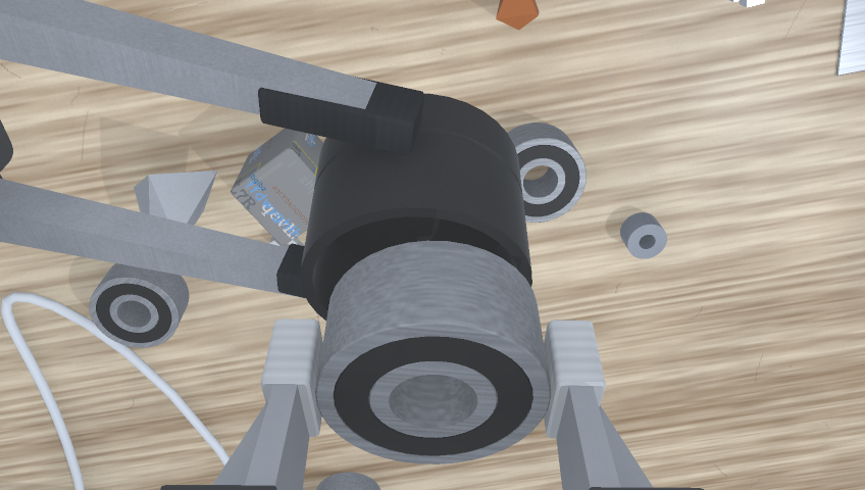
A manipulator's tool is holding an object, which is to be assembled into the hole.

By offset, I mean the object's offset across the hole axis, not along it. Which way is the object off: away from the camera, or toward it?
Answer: away
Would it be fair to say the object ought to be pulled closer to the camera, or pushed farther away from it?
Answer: pulled
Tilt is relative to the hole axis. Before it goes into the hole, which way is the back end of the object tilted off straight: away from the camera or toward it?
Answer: The back end is tilted 8° toward the camera.
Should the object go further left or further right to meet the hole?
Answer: left
